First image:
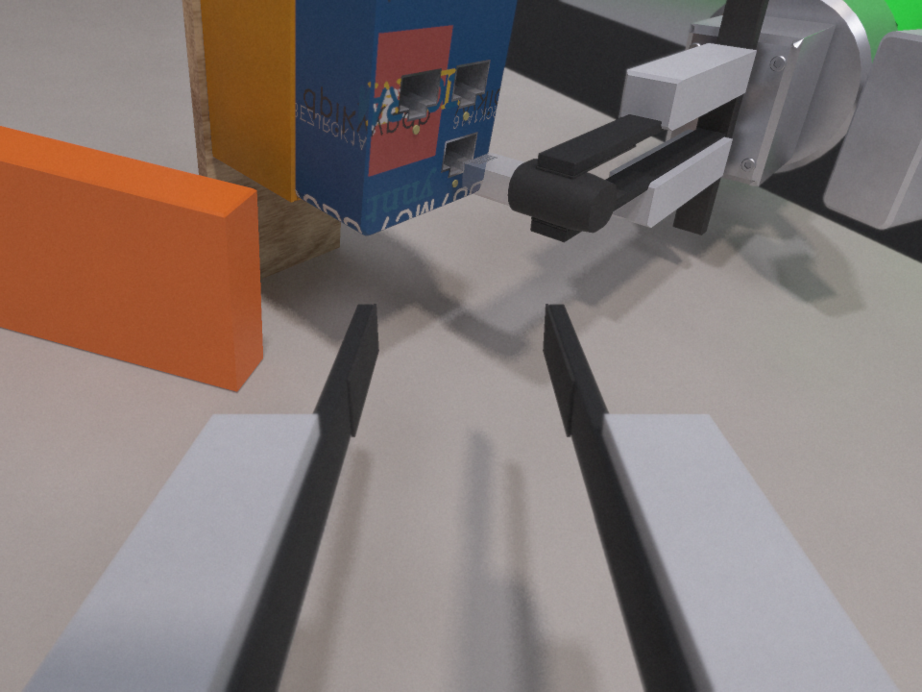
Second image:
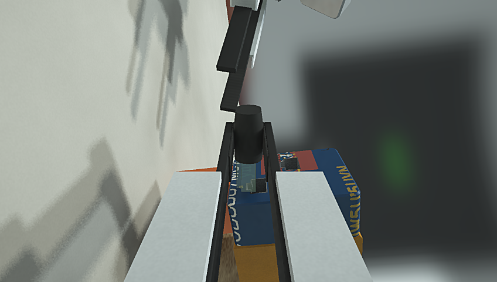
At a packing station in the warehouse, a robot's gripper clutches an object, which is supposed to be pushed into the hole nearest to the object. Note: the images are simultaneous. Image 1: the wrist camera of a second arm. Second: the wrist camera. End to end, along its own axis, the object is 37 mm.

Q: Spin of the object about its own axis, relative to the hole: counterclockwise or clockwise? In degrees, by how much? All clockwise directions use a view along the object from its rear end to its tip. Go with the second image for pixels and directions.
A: 2° counterclockwise

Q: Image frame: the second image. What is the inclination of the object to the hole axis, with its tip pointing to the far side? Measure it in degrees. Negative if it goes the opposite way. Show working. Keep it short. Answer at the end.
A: If it were straight, the object would be seen about 58° from end-on
It's seen about 57° from end-on
Its rear end leans 58 - 57 = 1° to the near side, so its tip points to the far side
Answer: 1

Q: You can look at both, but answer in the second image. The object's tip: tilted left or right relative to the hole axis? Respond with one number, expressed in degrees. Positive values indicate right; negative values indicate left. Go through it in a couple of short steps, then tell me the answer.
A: Tip at (248, 185)
30 mm back along its center line: (248, 125)
If it were straight, that would be at (239, 125)
The difference has a component of 9.1 px right
At about 2.34 px/mm, that's 9.1 / 2.34 = 3.9 mm
Its rear end leans asin(3.9 / 30) = 7° that way, so its tip points left
Answer: -7

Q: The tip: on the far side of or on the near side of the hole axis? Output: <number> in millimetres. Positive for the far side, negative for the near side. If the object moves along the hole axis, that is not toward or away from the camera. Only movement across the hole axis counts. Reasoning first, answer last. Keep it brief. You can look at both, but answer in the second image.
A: The second image: tip at (248, 185), hole at (258, 185)
The first image: tip at (475, 169), hole at (459, 152)
Let g be the gap along the axis, d the offset away from the second image's camera, and s the offset to the right in the second image
s ≈ -4.8 mm
In the second image it looks 0.8 mm out along the axis: 0.85 g + 0.53 d + 0.01 s = 0.8
In the first image it looks 5.7 mm out along the axis: 0.84 g - 0.47 d - 0.27 s = 5.7
Solving: g = 3.2 mm, d = -3.6 mm
Answer: -3.6
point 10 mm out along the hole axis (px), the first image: (490, 166)
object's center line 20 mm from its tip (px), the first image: (540, 189)
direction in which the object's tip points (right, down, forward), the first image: [-0.79, -0.37, 0.49]
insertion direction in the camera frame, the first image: [-0.77, -0.48, 0.42]
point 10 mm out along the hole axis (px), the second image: (256, 167)
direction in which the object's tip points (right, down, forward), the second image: [0.00, 0.91, 0.41]
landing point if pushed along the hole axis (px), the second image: (249, 191)
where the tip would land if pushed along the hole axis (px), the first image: (466, 165)
